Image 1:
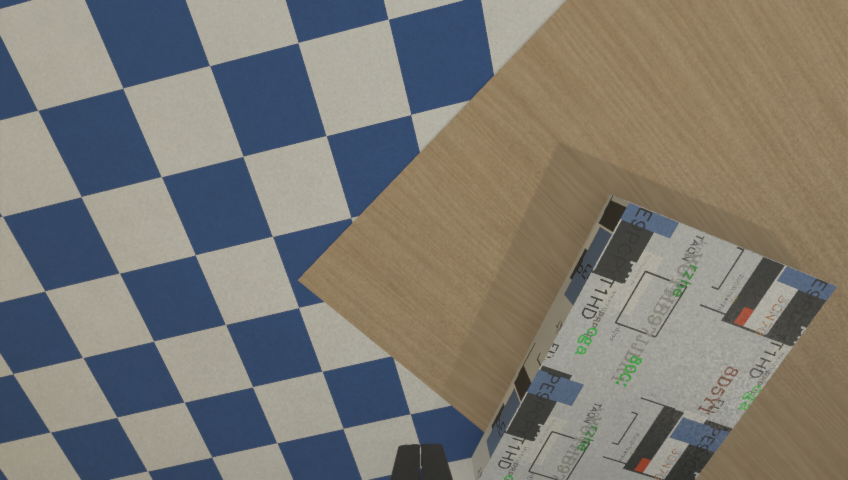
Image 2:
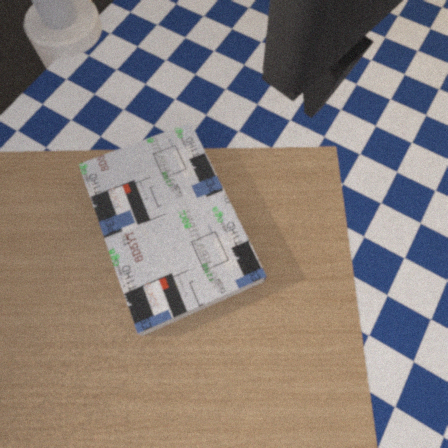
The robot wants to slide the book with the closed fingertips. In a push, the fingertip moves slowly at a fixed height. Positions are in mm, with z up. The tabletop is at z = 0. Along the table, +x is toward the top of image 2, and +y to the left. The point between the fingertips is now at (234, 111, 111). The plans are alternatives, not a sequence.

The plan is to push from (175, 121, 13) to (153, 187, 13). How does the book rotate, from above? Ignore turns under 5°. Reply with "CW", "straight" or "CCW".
CW

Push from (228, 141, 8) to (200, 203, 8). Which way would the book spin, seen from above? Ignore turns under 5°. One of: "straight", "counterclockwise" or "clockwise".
straight

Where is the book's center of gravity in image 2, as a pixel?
(168, 220)

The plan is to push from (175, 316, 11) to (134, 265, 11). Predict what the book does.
It slides, and turns counterclockwise by about 15° (seen from above).

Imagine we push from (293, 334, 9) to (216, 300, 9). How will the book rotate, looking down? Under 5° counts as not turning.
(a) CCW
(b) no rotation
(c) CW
a

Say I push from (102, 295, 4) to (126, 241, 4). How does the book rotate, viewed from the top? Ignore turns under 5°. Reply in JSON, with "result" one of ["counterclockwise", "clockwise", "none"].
{"result": "counterclockwise"}

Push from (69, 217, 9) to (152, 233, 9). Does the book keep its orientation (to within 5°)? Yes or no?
Yes

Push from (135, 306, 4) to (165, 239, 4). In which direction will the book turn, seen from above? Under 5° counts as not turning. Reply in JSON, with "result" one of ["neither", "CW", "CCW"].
{"result": "CCW"}

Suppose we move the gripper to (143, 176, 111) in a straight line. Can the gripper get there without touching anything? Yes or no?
Yes

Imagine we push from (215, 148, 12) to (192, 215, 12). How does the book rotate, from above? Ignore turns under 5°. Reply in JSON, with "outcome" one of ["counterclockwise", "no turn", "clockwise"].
{"outcome": "no turn"}

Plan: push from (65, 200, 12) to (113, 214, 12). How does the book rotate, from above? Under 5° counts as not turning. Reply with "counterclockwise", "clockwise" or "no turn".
no turn

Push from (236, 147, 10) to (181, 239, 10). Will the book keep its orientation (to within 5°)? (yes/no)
yes

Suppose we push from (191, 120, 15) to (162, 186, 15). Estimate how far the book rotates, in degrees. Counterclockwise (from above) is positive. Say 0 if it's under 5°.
-11

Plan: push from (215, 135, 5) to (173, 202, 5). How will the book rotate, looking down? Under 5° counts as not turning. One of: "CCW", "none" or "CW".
CW
